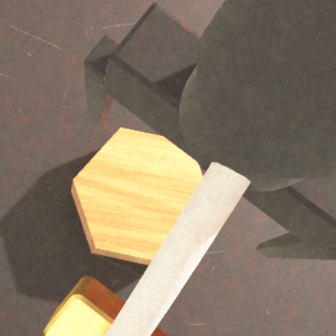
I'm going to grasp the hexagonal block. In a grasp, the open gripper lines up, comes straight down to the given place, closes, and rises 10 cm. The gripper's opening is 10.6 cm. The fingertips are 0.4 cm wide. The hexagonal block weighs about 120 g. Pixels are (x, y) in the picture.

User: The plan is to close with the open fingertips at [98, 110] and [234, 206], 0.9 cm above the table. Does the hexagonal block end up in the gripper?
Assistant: No
